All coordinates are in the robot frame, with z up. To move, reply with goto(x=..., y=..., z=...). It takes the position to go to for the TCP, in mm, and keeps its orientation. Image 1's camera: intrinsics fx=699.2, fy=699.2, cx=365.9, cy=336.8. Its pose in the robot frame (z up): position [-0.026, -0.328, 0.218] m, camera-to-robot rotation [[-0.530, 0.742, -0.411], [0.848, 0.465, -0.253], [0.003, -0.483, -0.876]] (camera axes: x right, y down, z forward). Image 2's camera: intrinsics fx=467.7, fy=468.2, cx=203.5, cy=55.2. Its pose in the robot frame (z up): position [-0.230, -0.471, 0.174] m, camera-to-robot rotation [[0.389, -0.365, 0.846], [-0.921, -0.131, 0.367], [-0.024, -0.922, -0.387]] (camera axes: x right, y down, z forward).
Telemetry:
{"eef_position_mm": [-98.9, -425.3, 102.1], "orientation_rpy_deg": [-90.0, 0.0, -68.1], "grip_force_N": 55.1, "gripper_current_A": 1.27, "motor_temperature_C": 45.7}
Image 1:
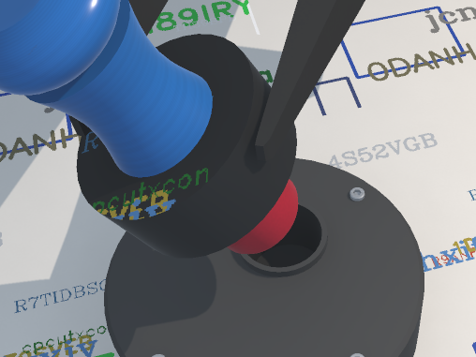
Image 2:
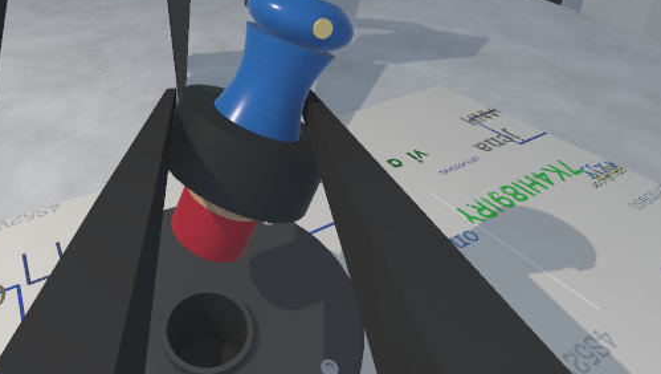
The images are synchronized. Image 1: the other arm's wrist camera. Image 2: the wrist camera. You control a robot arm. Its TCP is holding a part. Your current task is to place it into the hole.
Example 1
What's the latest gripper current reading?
1.27 A
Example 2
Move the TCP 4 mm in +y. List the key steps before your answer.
Now at [-98.9, -425.3, 102.1]
Move by [0.0, 4.0, 0.0]
x: -98.9 + 0.0 = -98.9
y: -425.3 + 4.0 = -421.3
z: 102.1 + 0.0 = 102.1
So: goto(x=-98.9, y=-421.3, z=102.1)
